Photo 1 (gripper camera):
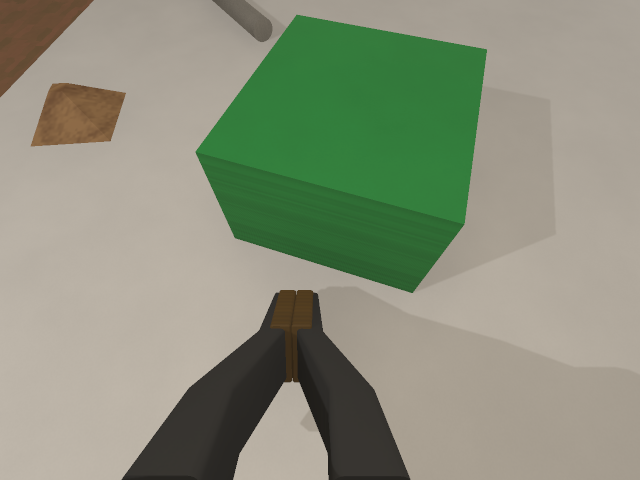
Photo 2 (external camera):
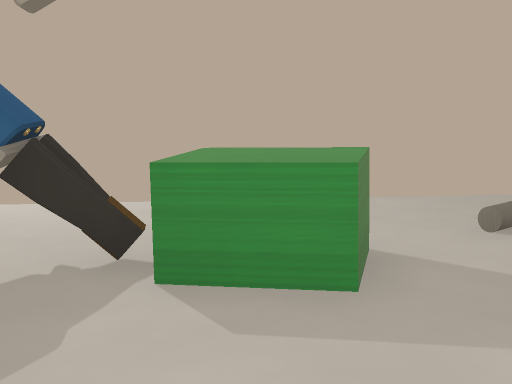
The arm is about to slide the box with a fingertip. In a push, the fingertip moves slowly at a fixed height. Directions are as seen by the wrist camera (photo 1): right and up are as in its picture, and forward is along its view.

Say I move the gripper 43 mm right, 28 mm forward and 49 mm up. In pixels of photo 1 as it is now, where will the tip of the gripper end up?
[377, 214]

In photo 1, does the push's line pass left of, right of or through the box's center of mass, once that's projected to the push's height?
Right of it

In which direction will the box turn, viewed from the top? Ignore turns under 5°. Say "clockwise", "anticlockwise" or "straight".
anticlockwise

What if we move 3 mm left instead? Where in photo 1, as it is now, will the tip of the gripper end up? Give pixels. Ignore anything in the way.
[290, 315]
